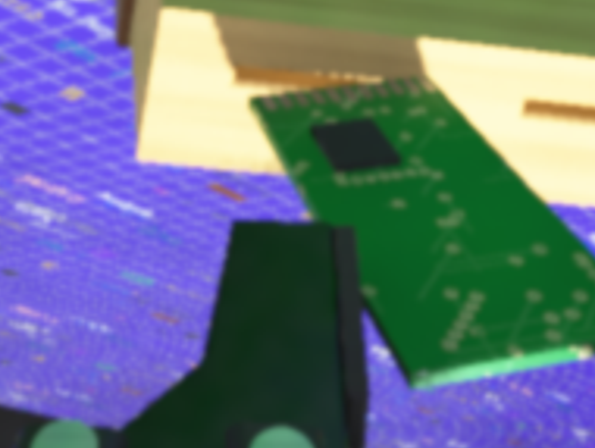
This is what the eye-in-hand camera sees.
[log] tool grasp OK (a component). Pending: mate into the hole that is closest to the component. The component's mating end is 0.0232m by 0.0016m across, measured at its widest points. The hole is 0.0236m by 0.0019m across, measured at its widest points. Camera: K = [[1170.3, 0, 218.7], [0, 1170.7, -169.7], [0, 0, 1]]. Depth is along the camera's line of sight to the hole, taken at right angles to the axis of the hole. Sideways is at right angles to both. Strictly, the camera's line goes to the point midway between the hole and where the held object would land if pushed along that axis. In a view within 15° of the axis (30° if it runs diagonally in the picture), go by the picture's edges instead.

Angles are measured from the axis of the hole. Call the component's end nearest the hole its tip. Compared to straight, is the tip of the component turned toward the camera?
Yes

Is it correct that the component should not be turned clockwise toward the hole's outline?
No

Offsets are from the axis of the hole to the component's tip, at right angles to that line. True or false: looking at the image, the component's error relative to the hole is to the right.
True

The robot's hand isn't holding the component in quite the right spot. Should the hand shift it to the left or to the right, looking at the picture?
It should shift it to the left.

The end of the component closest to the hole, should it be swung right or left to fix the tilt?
It should be swung right.

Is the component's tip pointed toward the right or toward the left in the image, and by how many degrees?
Toward the left, 8°
